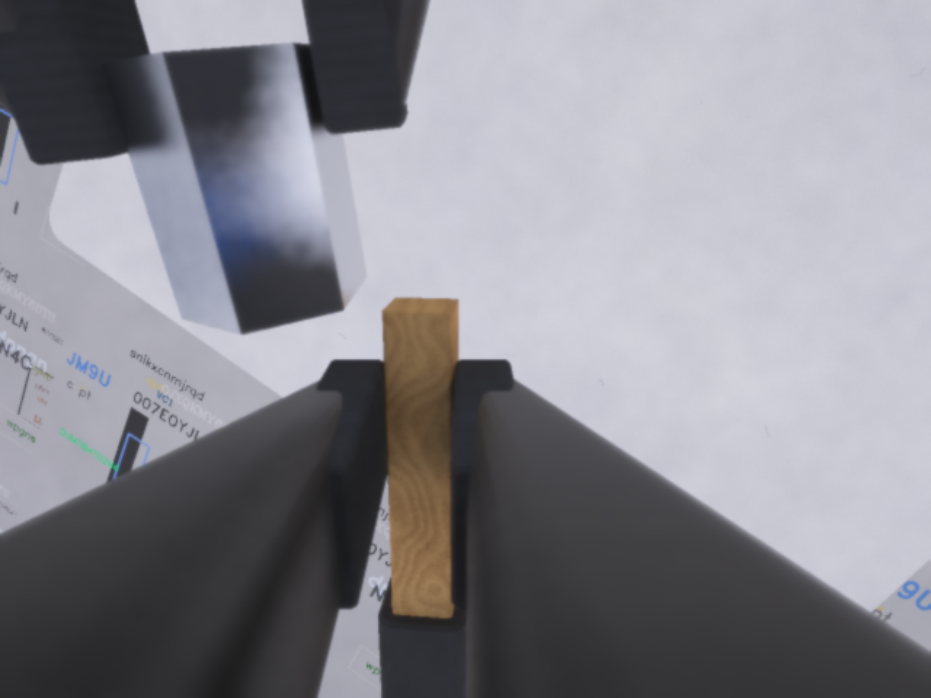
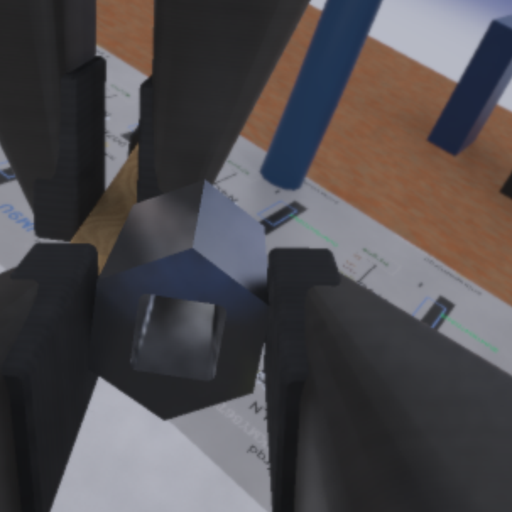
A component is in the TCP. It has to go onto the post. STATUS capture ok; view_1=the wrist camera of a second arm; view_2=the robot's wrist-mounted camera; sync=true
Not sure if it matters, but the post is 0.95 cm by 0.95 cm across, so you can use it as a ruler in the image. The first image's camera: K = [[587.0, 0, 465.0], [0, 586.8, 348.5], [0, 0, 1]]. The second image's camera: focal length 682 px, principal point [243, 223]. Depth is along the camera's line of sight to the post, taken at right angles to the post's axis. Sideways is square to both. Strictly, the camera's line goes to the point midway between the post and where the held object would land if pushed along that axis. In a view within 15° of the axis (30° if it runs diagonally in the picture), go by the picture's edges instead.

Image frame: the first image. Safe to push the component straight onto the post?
No. Swing the component's tail end 7° right and 7° away from the camera, pivoting on its leading end. Move the component 18.2 mm right and 6.0 mm away from the camera. Then push it straight on.
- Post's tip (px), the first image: [422, 304]
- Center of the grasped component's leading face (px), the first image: [280, 298]
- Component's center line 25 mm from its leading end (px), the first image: [226, 76]
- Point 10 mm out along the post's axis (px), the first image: [420, 232]
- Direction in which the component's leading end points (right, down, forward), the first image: [0.09, 0.90, 0.42]
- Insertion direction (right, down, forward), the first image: [-0.01, 0.96, 0.29]
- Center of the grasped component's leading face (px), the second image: [193, 249]
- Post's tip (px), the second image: [91, 278]
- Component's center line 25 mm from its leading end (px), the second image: [179, 329]
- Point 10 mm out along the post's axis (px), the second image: [71, 313]
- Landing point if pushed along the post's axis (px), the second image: [196, 241]
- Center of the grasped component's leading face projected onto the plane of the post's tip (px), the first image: [281, 320]
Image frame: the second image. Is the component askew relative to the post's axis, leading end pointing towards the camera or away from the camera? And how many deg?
Away, 10°
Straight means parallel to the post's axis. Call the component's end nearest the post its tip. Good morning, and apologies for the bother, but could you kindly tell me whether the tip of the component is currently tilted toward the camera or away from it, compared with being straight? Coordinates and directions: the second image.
Away
